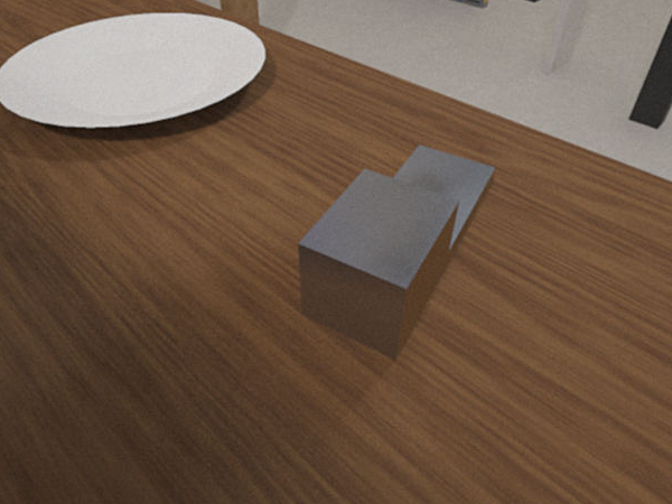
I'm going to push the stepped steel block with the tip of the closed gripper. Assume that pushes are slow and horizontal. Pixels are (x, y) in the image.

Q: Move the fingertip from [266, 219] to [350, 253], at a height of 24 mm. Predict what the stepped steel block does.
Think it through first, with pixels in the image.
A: In the image, it goes mostly right.
The center of mass is at [396, 238]. Projected to the push's height, it's at [397, 232].
The push's line passes below the center of mass.
Pushing right, below the center of mass, turns it counterclockwise.
Answer: It slides, and turns counterclockwise by about 15° (seen from above).
